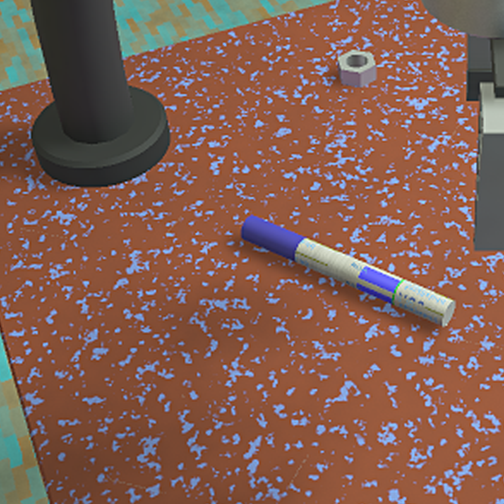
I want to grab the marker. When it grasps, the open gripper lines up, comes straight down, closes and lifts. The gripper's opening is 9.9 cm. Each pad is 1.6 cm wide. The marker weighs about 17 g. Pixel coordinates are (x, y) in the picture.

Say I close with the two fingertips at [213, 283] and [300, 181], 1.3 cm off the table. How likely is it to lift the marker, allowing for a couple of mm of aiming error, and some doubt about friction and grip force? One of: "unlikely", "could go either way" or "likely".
could go either way
